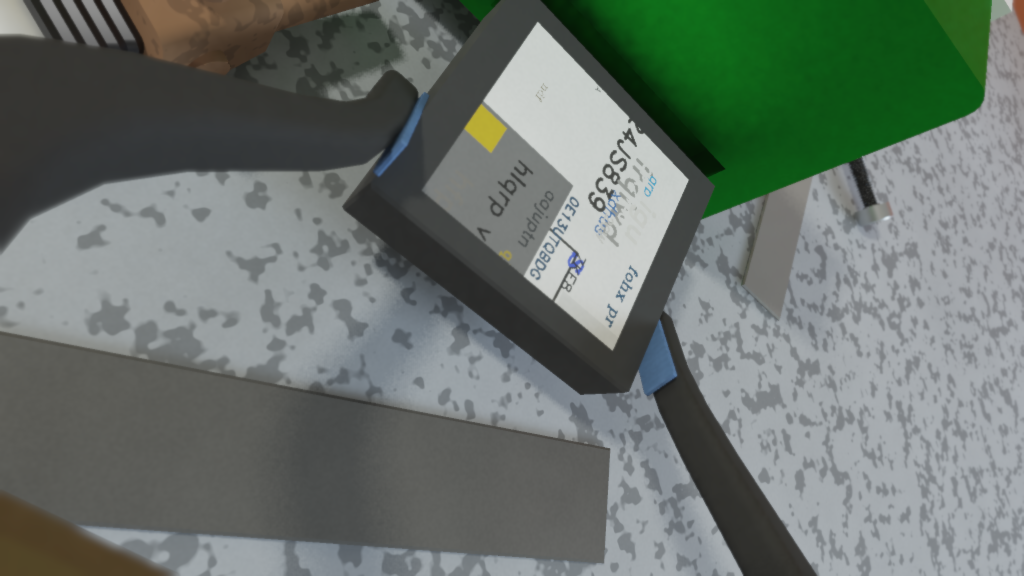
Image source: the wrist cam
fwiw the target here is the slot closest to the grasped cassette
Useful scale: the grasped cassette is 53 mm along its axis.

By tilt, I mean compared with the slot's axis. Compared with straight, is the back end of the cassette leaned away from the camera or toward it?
Away from the camera
